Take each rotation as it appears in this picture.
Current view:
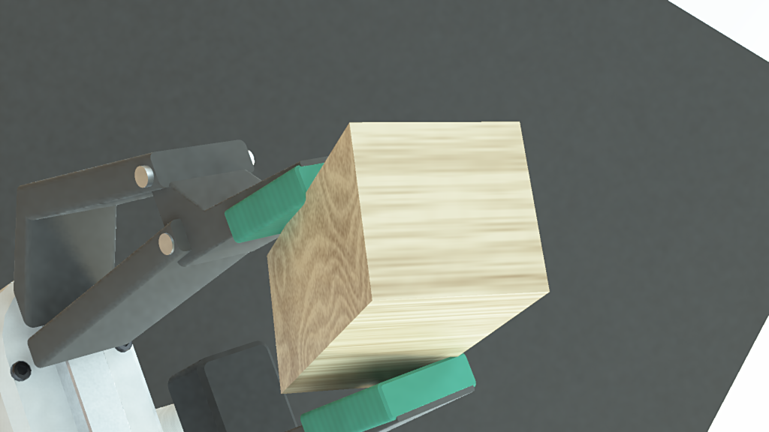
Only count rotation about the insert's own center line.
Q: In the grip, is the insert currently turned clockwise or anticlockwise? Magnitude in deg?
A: Clockwise, 16°
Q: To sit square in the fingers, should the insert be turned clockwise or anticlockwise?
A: Anticlockwise
